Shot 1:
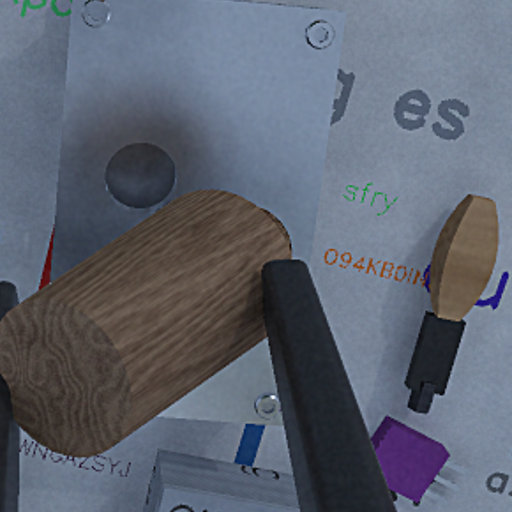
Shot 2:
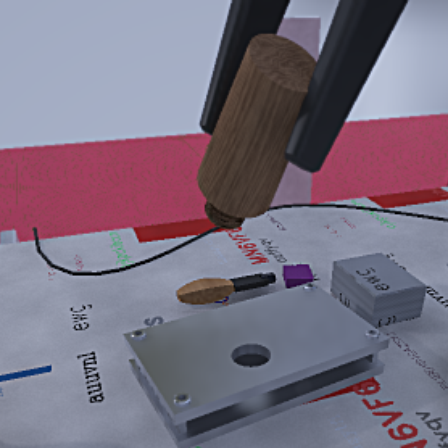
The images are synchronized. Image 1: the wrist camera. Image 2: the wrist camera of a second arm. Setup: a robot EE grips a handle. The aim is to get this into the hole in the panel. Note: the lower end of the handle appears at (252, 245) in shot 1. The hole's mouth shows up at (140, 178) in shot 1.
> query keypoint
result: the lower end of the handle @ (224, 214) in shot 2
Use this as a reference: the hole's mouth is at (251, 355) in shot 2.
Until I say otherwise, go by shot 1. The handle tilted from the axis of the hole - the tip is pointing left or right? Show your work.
Tip at (252, 245)
50 mm back along its center line: (104, 348)
If it were straight, that would be at (306, 348)
The difference has a component of 196.6 px left
At about 7.37 px/mm, that's 196.6 / 7.37 = 26.7 mm
Its rear end leans asin(26.7 / 50) = 32° that way, so its tip points right
Final answer: Right

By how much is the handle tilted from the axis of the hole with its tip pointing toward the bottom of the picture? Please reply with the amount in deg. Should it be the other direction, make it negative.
-3

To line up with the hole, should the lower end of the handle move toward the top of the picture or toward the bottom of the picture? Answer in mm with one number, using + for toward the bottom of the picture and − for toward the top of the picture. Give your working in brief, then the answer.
Tip at (252, 245), hole at (140, 178)
Gap along the axis ≈ 54.3 mm
Pushed straight in, it lands at (219, 182)
Its miss has a component of 4.9 px toward the bottom of the picture
Scale that way ≈ 4.2 px/mm
Offset = 4.9 / 4.2 = 1.2 mm
Final answer: -1.2
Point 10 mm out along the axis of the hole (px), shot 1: (142, 187)
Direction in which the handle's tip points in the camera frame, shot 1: [0.51, -0.27, 0.82]
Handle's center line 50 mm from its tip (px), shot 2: (272, 97)
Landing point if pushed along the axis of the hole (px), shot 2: (230, 334)

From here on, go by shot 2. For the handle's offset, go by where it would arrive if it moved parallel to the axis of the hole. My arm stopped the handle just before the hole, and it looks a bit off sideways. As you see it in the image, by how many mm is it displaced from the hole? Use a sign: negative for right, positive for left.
+8.6 mm

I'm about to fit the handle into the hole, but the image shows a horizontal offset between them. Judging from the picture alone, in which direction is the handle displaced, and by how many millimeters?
Left, 8.6 mm.
